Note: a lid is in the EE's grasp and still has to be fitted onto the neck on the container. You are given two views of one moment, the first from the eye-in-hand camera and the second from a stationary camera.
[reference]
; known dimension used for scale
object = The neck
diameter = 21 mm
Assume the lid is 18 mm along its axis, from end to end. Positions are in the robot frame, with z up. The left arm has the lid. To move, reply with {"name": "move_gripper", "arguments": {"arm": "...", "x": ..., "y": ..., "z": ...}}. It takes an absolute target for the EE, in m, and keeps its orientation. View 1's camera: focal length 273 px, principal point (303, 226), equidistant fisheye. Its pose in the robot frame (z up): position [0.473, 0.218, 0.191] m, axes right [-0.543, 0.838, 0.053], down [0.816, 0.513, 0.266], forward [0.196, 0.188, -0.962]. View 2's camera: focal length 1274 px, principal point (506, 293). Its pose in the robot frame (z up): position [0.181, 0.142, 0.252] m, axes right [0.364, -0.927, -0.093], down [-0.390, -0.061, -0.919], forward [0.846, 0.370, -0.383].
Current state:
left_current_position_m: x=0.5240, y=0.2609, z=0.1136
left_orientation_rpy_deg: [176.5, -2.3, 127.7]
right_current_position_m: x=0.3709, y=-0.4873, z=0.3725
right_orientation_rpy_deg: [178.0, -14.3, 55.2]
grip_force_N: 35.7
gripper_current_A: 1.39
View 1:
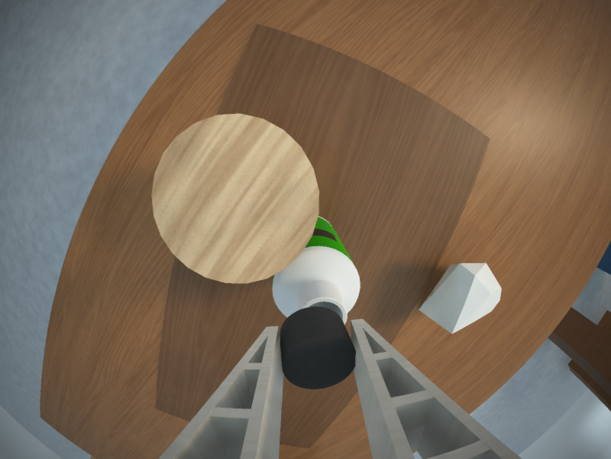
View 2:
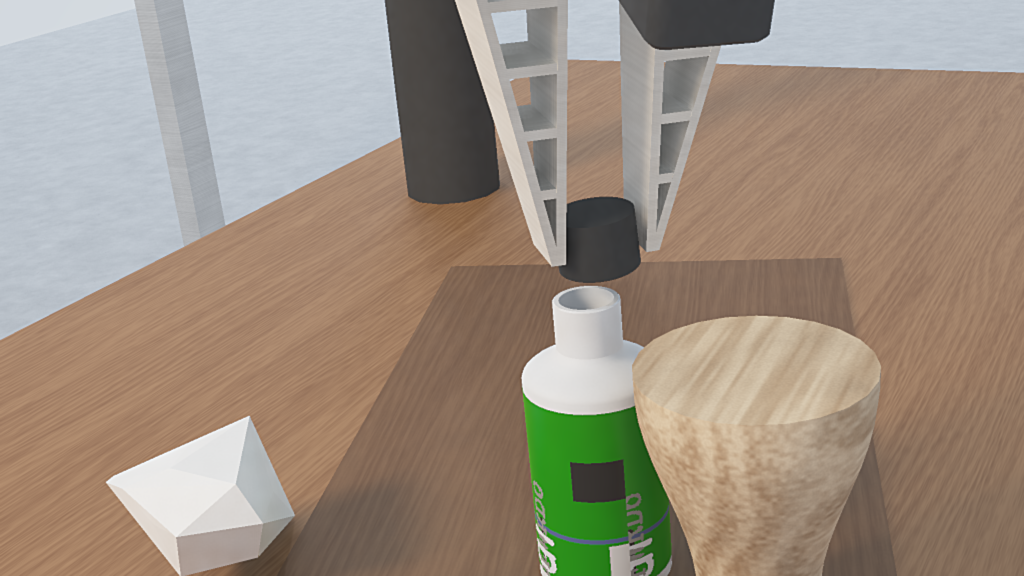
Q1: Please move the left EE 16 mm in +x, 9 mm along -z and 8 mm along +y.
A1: {"name": "move_gripper", "arguments": {"arm": "left", "x": 0.5400, "y": 0.2689, "z": 0.1046}}
